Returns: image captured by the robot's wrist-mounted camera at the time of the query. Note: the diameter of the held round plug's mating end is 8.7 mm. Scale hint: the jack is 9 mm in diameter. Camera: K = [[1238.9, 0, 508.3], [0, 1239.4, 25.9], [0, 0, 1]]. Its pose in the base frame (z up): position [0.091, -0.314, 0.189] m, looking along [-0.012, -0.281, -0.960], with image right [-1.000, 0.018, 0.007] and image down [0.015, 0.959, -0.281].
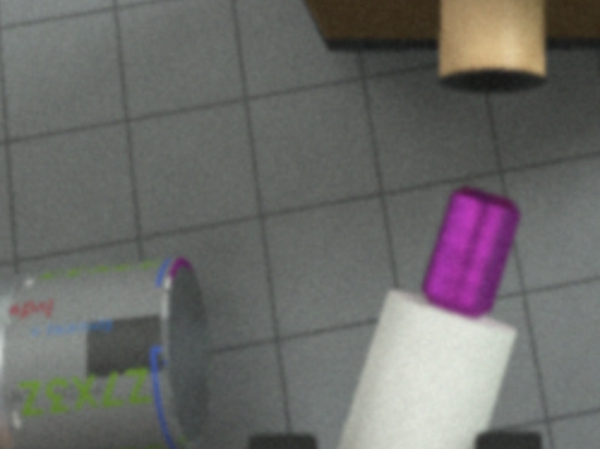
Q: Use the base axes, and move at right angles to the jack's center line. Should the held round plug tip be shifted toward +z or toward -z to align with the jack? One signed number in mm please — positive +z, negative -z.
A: 5.9
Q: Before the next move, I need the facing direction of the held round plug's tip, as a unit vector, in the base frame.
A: [-0.32, -0.94, 0.12]
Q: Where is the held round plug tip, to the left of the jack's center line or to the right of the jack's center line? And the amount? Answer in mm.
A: 0.4 mm left
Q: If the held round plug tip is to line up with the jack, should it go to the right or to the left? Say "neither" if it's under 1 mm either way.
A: neither
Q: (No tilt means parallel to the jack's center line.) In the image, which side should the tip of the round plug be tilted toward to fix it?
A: Left
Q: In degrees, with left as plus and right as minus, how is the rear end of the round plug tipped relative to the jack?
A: +18°
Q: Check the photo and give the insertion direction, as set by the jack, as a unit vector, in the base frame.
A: [-0.01, -1.00, 0.00]
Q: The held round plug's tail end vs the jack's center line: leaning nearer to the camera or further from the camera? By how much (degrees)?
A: 8 degrees further
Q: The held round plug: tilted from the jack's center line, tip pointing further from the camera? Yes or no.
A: no
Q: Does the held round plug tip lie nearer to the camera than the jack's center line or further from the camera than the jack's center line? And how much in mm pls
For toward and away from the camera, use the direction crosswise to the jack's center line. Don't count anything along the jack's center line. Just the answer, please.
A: 5.9 mm further
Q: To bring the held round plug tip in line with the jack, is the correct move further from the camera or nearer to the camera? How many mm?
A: 5.9 mm nearer
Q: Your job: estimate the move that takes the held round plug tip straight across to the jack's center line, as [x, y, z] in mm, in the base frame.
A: [-0.4, 0.0, 5.9]
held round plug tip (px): (489, 193)
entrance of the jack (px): (492, 81)
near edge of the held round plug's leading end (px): (488, 192)
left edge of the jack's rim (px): (453, 81)
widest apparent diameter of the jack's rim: 78 px
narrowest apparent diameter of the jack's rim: 19 px
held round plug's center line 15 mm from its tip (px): (449, 319)
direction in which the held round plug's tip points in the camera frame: [0.30, -0.94, 0.15]
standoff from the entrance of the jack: 11.9 mm
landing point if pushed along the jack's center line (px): (489, 93)
